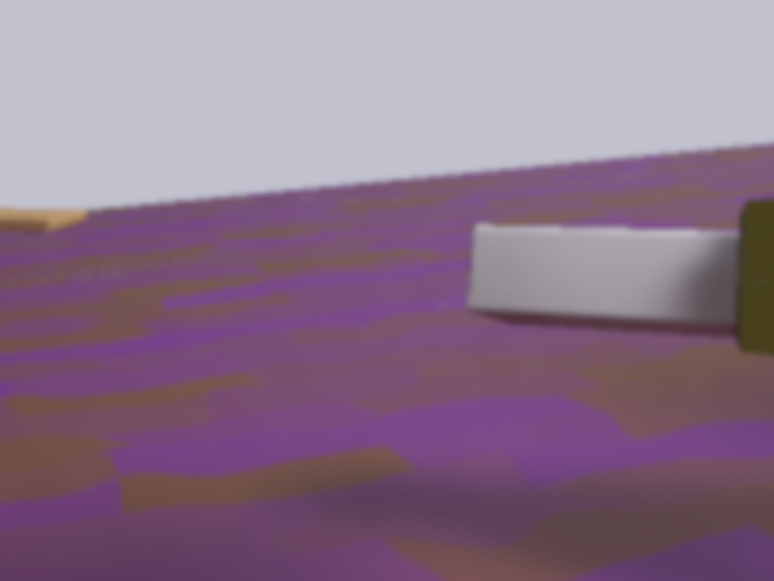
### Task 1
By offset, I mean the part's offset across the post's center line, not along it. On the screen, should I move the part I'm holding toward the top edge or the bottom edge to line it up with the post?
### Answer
top
